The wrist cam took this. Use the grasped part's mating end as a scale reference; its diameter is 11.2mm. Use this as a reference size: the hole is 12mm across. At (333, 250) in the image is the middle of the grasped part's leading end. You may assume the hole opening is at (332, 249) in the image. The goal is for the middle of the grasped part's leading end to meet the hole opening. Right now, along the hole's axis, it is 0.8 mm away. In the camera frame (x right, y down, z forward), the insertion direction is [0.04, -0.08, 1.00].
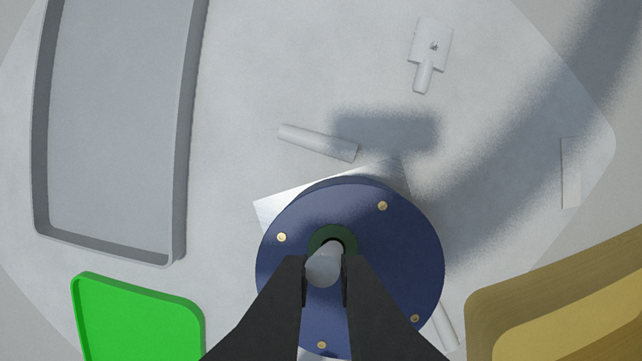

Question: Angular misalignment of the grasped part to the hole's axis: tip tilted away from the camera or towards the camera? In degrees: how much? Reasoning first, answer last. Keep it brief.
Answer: Tip at (333, 250)
30 mm back along its center line: (326, 262)
If it were straight, that would be at (331, 272)
The difference has a component of 9.5 px towards the camera
At about 2.5 px/mm, that's 9.5 / 2.5 = 3.8 mm
Its rear end leans asin(3.8 / 30) = 7° that way, so its tip points away from the camera
So: away, 7 degrees

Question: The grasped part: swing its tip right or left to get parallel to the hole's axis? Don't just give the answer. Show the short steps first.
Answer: Tip at (333, 250)
30 mm back along its center line: (326, 262)
If it were straight, that would be at (331, 272)
The difference has a component of 5.8 px left
At about 2.68 px/mm, that's 5.8 / 2.68 = 2.2 mm
Its rear end leans asin(2.2 / 30) = 4° that way, so its tip points right
So: left

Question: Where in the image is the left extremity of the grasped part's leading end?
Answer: (323, 249)

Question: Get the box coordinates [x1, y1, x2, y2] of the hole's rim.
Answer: [320, 237, 345, 261]

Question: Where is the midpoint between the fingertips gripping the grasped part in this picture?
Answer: (324, 268)

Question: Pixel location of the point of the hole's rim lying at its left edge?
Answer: (319, 248)

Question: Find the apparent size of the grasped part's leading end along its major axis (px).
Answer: 20 px

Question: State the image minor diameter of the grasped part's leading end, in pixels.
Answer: 20 px

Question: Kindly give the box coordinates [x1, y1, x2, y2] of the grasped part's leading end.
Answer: [323, 240, 343, 260]

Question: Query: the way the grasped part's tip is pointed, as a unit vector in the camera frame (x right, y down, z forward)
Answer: [0.11, 0.06, 0.99]

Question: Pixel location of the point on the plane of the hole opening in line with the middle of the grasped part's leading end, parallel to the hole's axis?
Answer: (333, 249)
